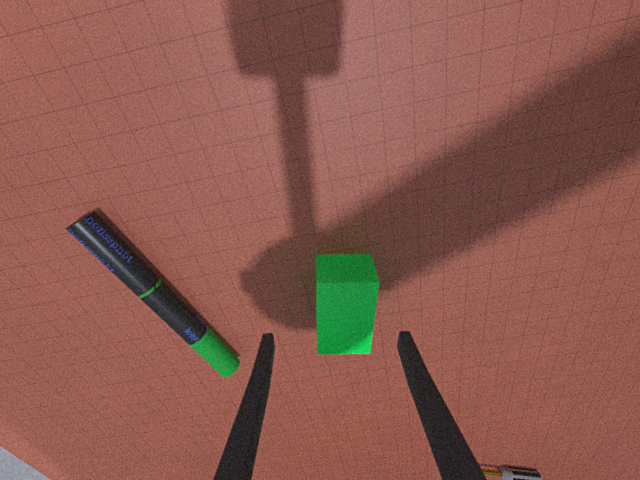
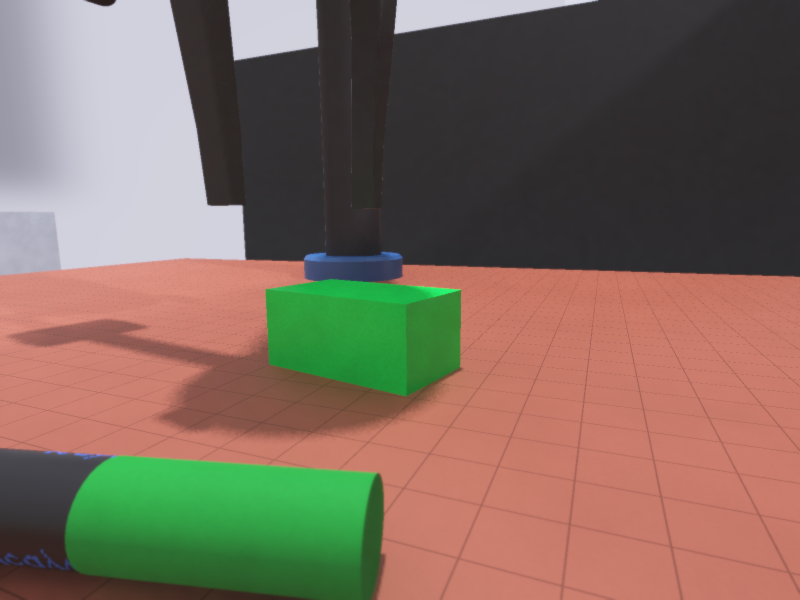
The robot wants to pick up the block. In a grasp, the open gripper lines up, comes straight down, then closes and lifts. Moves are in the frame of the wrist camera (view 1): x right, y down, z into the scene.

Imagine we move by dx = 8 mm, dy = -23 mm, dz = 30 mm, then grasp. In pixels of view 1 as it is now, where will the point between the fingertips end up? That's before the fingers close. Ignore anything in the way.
[348, 284]

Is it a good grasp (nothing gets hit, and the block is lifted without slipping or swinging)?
Yes
